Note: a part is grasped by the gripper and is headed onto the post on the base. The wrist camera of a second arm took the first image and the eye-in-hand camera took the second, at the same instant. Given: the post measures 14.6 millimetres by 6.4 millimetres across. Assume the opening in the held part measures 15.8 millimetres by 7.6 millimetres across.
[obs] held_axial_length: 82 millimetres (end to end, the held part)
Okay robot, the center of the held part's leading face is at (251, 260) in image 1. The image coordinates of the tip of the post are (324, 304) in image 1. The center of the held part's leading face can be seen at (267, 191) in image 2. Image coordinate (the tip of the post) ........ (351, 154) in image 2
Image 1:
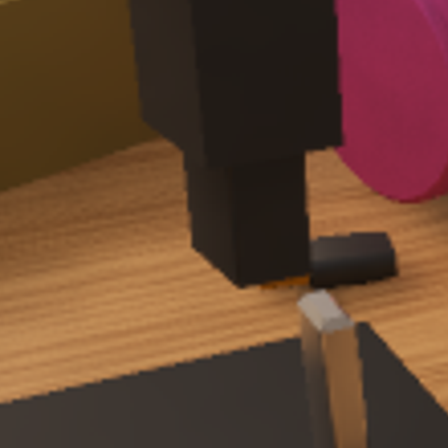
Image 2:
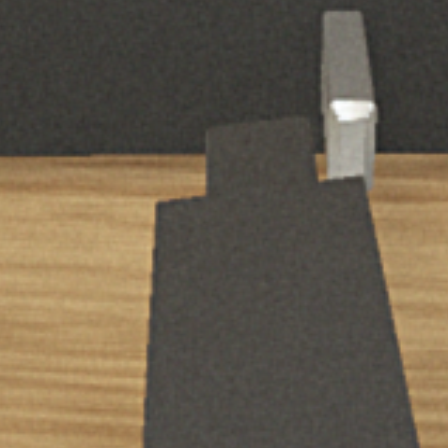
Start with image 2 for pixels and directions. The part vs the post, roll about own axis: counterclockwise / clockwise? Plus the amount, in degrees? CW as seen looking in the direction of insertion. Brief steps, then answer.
Across its leading end, its midline runs from (216, 198) to (317, 185)
Matched to the post, that would run from (216, 193) to (318, 189)
So it's rolled about 6° counterclockwise
So: counterclockwise, 6 degrees
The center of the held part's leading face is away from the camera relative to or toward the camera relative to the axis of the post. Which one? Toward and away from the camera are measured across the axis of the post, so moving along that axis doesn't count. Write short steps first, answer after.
Image 2: leading end at (267, 191), post at (351, 154)
Image 1: leading end at (251, 260), post at (324, 304)
Let g be the gap along the axis, d the offset away from image 2's camera, and s the offset to the right in image 2
s ≈ -11.5 mm
In image 2 it looks 3.8 mm out along the axis: 0.51 g + 0.86 d + 0.06 s = 3.8
In image 1 it looks 8.4 mm out along the axis: 0.91 g - 0.39 d + 0.13 s = 8.4
Solving: g = 10.5 mm, d = -1.0 mm
So: toward
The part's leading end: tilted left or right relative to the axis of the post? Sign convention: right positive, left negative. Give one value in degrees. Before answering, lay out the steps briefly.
Leading end at (267, 191)
30 mm back along its center line: (279, 336)
If it were straight, that would be at (264, 337)
The difference has a component of 14.3 px right
At about 9.12 px/mm, that's 14.3 / 9.12 = 1.6 mm
Its rear end leans asin(1.6 / 30) = 3° that way, so its leading end points left
So: -3
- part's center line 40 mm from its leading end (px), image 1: (231, 18)
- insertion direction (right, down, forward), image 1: [0.04, 0.86, 0.52]
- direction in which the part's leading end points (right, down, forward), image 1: [0.00, 0.87, 0.49]
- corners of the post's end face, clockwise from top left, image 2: (338, 115), (367, 115), (365, 191), (336, 191)
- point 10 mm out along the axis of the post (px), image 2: (355, 193)
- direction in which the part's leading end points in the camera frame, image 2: [-0.06, -0.53, 0.85]
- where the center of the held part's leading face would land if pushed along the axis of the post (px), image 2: (268, 151)
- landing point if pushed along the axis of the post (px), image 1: (258, 317)
